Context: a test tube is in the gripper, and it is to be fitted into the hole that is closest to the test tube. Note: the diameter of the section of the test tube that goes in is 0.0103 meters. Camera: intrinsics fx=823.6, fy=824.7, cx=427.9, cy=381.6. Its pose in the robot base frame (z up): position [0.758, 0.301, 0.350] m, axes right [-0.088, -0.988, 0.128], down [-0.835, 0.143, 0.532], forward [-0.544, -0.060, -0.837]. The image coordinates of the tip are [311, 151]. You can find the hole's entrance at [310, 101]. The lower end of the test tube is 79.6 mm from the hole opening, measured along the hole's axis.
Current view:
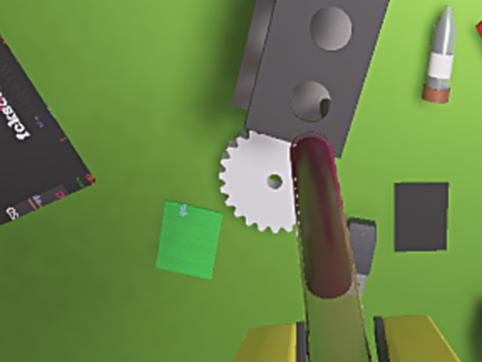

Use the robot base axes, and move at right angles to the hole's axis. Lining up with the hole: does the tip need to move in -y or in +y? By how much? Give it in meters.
+y, 0.0009 m
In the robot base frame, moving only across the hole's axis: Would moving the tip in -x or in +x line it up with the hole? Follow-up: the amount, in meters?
-x, 0.0079 m
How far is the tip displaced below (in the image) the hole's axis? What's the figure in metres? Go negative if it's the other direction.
-0.0079
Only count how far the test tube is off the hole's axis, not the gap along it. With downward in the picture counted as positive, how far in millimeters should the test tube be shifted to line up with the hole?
+7.9 mm
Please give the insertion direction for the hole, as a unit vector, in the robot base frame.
[0.00, 0.00, -1.00]
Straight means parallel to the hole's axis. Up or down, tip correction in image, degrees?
Down 8°
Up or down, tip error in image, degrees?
Up 8°
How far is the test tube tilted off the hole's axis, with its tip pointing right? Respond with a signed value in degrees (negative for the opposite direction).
-2
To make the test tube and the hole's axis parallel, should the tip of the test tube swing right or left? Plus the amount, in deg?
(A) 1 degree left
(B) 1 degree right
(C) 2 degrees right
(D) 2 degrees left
C
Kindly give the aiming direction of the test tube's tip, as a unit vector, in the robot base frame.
[0.14, 0.03, -0.99]
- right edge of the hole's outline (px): [330, 101]
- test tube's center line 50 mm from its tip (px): [326, 264]
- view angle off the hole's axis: 14 degrees
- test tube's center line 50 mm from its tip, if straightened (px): [313, 231]
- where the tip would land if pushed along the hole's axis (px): [309, 76]
